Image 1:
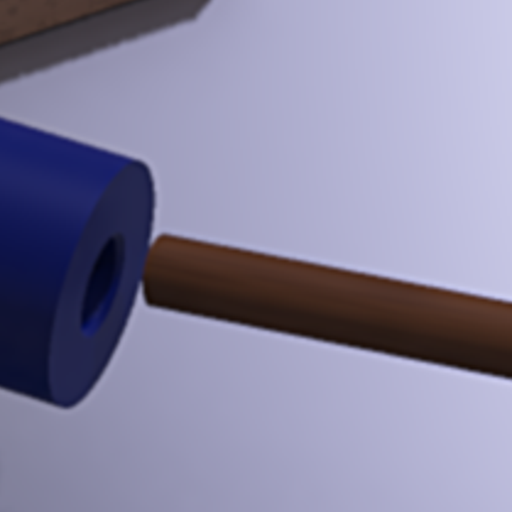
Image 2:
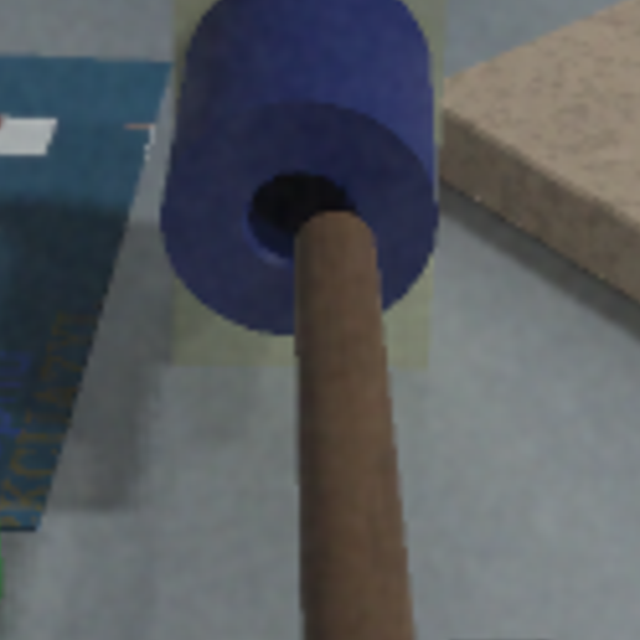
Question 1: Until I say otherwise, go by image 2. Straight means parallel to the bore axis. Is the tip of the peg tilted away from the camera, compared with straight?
Yes
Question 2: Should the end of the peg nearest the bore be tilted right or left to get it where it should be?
right
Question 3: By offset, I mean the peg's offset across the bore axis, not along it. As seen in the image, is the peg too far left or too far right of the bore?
Too far right
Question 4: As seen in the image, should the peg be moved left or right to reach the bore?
Left
